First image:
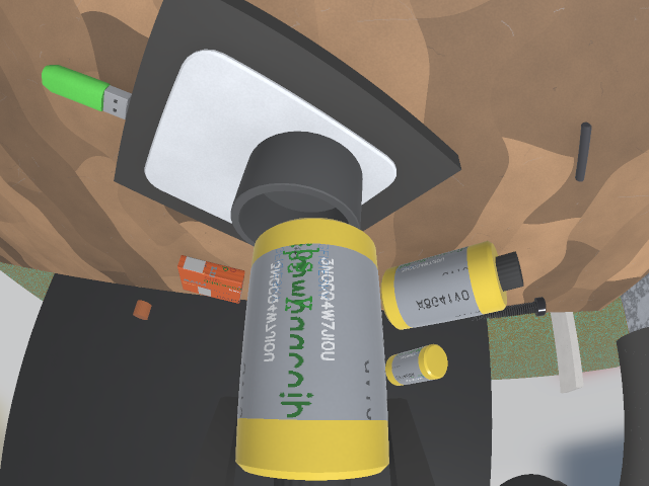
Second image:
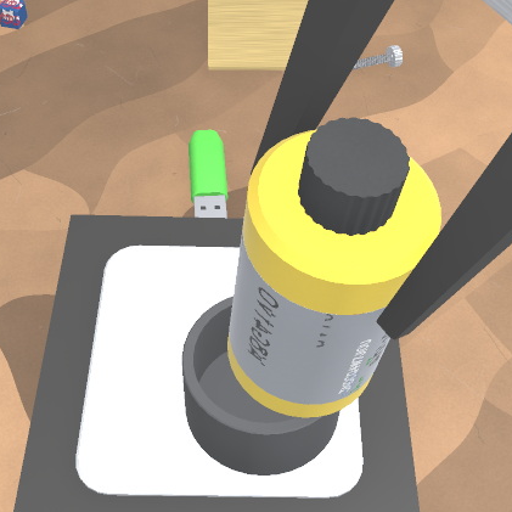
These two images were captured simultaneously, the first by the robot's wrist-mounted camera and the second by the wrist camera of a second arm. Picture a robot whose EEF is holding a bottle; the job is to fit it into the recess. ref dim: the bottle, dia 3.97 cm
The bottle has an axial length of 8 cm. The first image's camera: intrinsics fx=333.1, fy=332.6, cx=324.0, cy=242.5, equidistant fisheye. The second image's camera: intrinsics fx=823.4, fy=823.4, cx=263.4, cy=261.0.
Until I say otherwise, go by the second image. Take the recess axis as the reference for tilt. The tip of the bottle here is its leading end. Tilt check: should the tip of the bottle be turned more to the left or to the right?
right
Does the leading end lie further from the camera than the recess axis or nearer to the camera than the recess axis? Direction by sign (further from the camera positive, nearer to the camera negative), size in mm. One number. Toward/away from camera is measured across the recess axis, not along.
-3.7
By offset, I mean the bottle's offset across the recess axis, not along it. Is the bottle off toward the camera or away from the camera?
toward the camera
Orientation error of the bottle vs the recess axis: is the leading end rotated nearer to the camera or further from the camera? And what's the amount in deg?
4° further
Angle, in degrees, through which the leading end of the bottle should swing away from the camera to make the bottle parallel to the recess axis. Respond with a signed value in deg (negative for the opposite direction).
-4
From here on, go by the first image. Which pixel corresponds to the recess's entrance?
[294, 229]
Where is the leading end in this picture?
[314, 250]
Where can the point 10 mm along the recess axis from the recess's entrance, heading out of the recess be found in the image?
[289, 252]
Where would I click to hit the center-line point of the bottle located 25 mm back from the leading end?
[313, 322]
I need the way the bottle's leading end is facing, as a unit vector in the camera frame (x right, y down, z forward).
[0.00, -0.84, 0.54]
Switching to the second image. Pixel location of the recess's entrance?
[265, 357]
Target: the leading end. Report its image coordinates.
[300, 351]
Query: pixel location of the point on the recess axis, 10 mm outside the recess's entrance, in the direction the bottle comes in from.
[267, 337]
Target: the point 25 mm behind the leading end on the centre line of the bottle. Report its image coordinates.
[314, 303]
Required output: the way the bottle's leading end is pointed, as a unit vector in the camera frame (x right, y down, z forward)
[-0.10, 0.55, 0.83]
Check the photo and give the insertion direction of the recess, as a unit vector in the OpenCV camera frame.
[-0.04, 0.62, 0.78]
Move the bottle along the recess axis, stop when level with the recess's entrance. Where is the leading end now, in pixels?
[297, 372]
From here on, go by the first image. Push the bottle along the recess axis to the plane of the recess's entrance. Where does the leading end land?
[318, 223]
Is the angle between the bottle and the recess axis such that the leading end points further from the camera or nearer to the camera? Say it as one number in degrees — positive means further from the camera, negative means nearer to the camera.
1
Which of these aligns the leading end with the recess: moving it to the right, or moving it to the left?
left
